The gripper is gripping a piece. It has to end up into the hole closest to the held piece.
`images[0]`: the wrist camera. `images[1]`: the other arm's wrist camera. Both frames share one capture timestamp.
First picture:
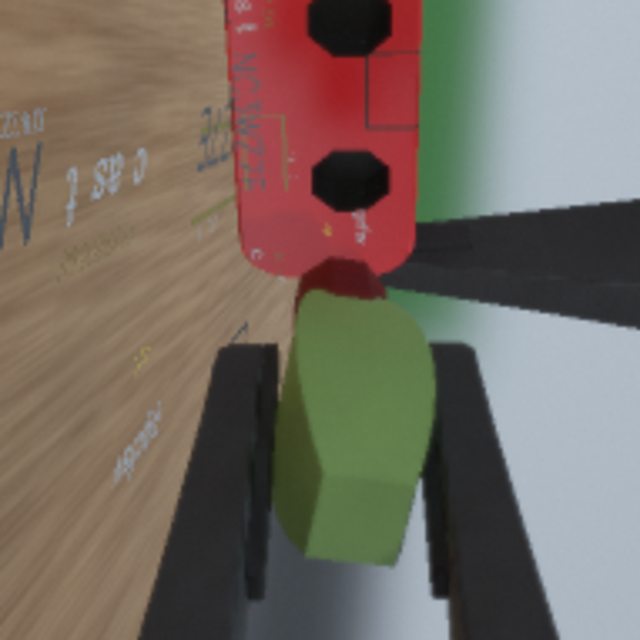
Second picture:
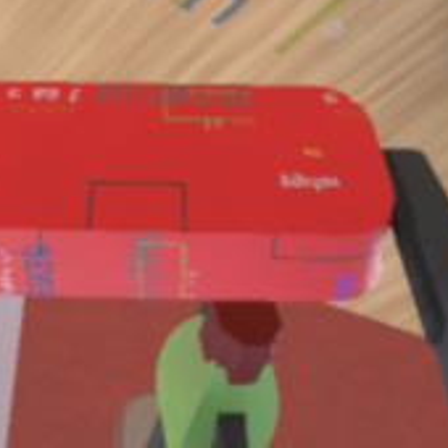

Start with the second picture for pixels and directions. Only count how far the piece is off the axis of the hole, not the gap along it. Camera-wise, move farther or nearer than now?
Nearer

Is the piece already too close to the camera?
No

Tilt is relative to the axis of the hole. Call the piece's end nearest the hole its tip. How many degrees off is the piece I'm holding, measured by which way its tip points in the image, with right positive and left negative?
12°

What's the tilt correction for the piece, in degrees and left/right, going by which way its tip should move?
12° left

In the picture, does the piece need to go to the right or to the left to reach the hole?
It needs to go to the left.

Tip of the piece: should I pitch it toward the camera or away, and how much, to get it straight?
Toward, 5°
